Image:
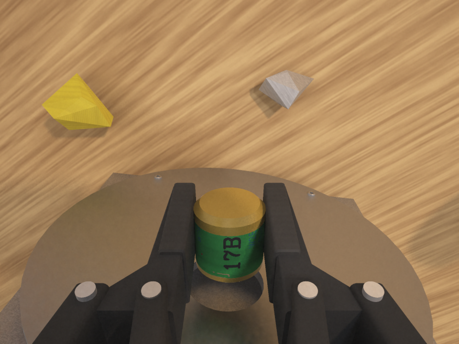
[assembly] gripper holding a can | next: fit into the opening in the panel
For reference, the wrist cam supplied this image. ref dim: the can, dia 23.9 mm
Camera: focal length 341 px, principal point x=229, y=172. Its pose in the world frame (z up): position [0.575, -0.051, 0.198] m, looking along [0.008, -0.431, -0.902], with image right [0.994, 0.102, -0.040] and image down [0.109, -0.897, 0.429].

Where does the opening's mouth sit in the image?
x=224, y=279
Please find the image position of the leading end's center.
x=229, y=262
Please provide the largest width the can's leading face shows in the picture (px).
55 px
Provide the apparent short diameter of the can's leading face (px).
37 px
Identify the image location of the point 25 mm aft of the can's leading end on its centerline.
x=229, y=202
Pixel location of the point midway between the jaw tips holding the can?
x=229, y=207
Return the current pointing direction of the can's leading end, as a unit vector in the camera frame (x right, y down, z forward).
[0.00, 0.90, 0.43]
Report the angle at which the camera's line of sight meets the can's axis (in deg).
50 degrees
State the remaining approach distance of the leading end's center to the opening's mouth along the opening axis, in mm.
9.4 mm
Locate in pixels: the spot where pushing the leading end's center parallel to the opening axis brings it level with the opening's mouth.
x=226, y=282
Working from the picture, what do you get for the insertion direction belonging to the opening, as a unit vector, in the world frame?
[0.00, -1.00, 0.00]
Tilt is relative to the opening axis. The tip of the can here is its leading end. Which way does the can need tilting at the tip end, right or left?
Left
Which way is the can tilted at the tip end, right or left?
Right
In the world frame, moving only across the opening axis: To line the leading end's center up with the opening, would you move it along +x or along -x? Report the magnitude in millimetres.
-x, 0.8 mm
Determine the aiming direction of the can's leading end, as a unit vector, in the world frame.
[0.10, -1.00, 0.00]
